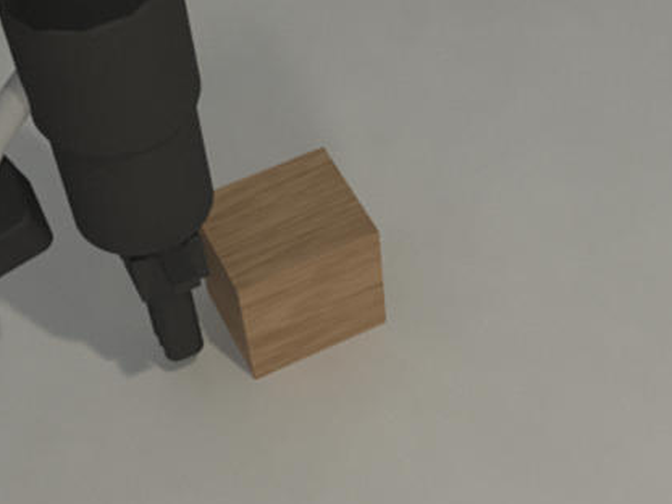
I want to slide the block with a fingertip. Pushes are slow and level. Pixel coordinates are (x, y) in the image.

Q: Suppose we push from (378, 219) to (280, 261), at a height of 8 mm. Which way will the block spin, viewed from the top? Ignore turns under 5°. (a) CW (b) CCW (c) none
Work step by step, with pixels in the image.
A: In the image, it goes mostly left.
The center of mass is at (289, 263). Projected to the push's height, it's at (294, 296).
The push's line passes above the center of mass.
Pushing left, above the center of mass, turns it counterclockwise.
Answer: b
